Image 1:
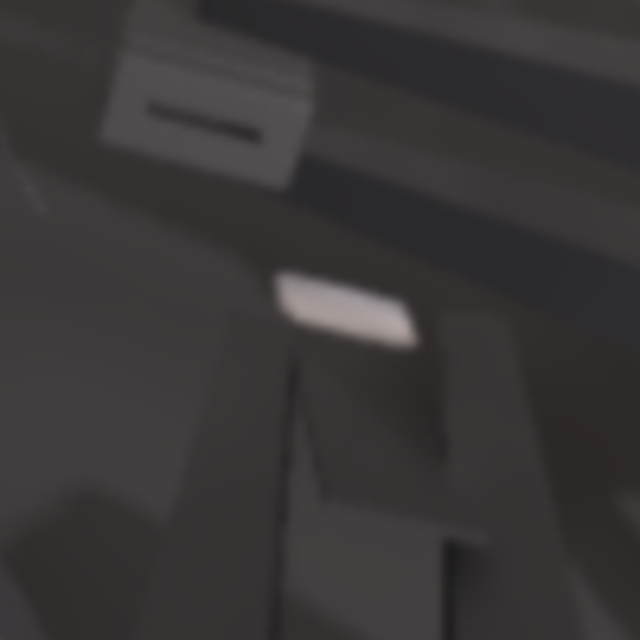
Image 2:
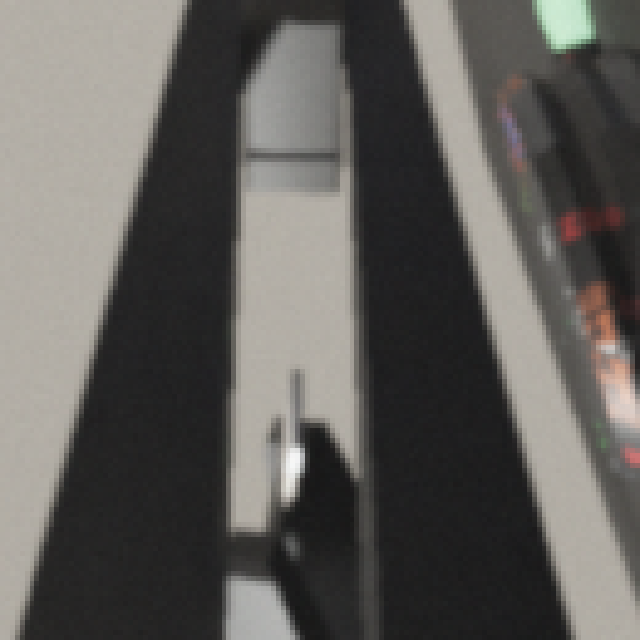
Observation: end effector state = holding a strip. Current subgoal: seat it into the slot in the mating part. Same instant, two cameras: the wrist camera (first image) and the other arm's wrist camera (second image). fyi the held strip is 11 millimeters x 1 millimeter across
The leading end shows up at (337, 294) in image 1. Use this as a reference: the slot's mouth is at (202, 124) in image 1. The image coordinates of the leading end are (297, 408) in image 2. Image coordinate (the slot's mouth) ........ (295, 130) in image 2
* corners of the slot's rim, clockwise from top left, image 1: (147, 102), (260, 132), (256, 146), (143, 116)
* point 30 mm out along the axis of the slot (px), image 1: (186, 251)
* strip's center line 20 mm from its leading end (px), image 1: (364, 382)
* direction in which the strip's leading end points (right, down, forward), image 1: [-0.09, -0.31, 0.95]
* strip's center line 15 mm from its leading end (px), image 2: (280, 494)
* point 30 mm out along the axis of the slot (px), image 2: (295, 315)
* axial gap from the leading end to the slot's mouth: 30 mm
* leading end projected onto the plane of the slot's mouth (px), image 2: (297, 222)
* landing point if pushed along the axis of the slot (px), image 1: (332, 164)
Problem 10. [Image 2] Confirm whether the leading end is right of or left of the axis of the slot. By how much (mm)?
0 mm
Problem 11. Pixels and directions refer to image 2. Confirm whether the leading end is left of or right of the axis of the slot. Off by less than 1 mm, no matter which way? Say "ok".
ok
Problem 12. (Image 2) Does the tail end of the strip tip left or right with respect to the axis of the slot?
left
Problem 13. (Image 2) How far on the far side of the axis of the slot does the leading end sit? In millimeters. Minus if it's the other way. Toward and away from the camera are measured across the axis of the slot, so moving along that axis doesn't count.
-13
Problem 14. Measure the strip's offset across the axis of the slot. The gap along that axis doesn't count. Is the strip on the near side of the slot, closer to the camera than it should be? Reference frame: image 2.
Yes
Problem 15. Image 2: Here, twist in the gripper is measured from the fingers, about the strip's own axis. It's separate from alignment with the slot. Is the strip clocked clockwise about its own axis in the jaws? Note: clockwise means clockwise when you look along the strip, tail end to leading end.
yes
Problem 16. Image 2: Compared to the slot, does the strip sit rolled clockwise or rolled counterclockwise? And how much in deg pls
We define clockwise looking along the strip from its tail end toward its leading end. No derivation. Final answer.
0.7 degrees clockwise
